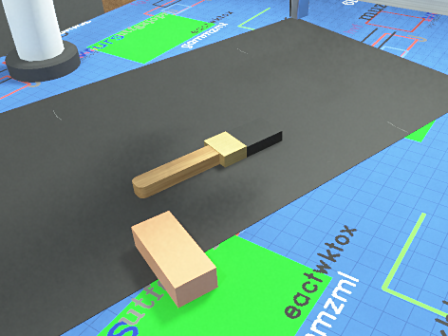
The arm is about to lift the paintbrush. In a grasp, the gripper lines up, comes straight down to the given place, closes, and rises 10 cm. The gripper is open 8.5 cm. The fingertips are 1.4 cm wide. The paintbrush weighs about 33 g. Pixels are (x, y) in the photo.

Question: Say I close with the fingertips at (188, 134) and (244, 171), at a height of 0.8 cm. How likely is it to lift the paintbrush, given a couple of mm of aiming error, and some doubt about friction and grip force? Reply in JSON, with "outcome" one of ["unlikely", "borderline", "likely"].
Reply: {"outcome": "likely"}
